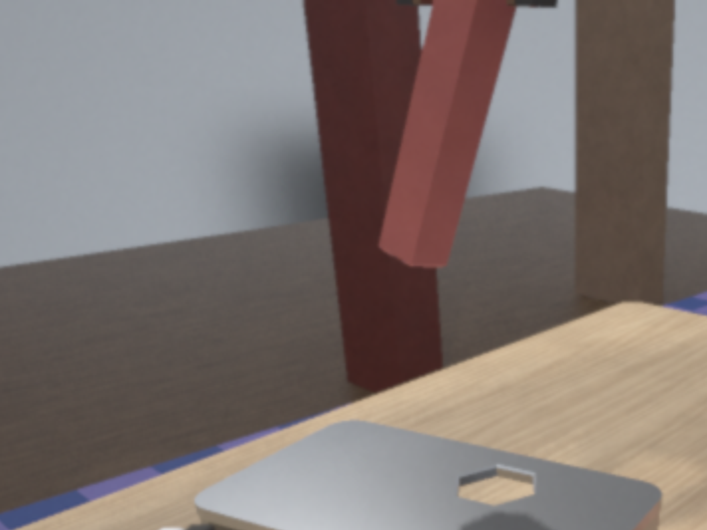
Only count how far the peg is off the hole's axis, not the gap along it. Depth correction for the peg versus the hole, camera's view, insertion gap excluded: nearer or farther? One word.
nearer
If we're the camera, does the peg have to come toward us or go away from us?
toward us
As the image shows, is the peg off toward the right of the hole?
No
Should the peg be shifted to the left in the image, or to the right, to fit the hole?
It should be shifted to the right.
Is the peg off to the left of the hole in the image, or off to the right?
It's off to the left.
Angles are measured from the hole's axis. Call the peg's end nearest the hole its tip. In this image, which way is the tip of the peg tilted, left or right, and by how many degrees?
Left, 17 degrees
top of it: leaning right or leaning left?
right
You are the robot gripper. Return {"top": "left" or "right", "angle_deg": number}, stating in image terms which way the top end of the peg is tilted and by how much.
{"top": "right", "angle_deg": 17}
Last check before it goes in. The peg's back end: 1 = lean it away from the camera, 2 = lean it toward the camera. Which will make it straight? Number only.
1
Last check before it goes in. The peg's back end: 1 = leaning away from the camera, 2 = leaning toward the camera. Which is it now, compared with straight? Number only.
2
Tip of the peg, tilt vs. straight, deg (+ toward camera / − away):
-14°
